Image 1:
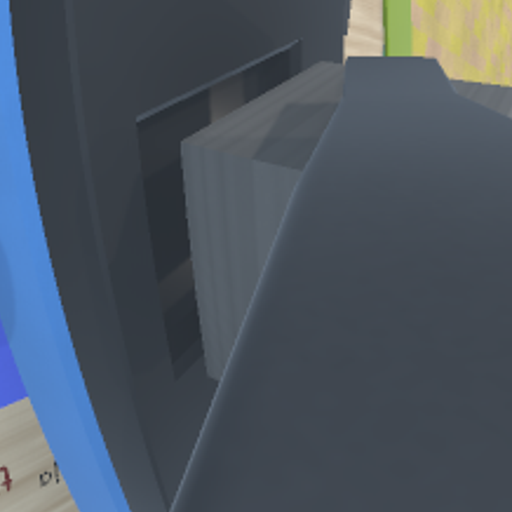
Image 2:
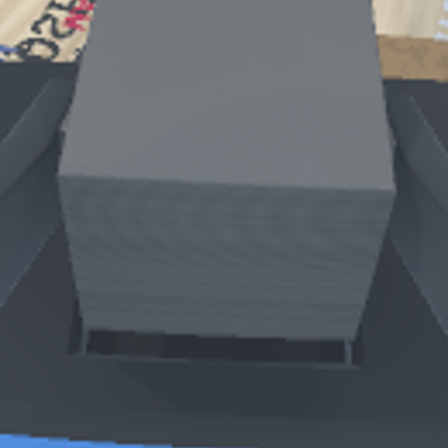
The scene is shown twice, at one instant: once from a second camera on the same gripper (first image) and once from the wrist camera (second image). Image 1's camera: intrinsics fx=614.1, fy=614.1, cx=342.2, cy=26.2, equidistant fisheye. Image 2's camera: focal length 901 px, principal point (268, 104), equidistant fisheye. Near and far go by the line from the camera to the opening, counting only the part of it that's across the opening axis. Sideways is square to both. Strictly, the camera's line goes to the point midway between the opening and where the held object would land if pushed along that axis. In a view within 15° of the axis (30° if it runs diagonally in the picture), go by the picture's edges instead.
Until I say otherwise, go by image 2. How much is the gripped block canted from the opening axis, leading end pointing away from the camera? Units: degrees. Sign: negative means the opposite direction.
0.3
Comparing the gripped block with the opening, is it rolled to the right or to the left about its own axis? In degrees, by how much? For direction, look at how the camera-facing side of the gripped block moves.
0.0°
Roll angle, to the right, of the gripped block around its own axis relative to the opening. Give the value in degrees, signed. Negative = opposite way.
0.0
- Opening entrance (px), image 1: (240, 200)
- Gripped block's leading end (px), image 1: (265, 211)
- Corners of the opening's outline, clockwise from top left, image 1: (145, 125), (297, 48), (300, 244), (180, 368)
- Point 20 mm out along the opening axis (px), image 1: (332, 223)
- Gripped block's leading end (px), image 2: (223, 229)
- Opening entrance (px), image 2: (220, 244)
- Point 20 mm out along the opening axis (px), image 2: (223, 180)
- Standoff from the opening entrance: 0.0060 m
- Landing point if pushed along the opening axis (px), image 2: (222, 247)
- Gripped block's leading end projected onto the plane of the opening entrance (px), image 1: (239, 204)
